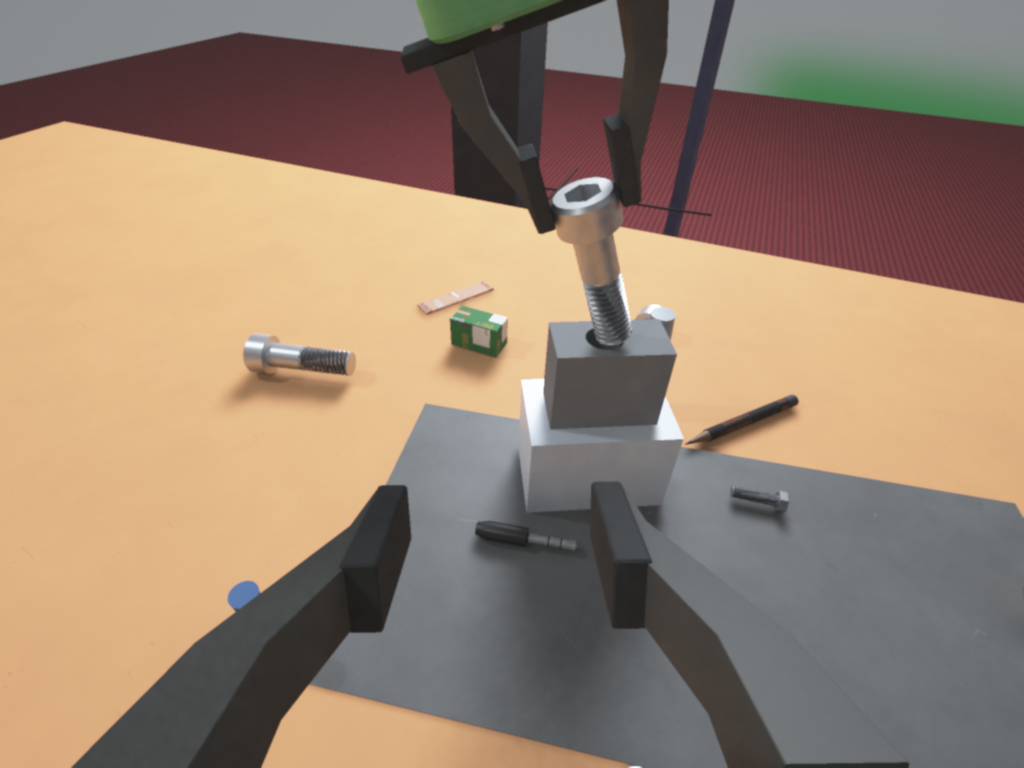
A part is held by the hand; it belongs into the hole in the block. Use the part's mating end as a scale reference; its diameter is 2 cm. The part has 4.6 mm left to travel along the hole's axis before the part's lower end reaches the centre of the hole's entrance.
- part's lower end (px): x=614, y=334
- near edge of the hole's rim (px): x=602, y=349
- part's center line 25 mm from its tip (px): x=605, y=297
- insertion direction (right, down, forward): [-0.03, 0.75, 0.66]
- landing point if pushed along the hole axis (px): x=612, y=341

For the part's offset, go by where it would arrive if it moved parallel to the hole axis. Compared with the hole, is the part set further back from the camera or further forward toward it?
Further forward

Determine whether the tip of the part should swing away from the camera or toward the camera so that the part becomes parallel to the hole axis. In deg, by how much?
toward, 6.5°

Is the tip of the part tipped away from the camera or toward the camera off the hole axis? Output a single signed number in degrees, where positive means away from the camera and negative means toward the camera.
6.5

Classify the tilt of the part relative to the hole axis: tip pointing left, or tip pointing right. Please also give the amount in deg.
right, 17.3°
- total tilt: 18.5°
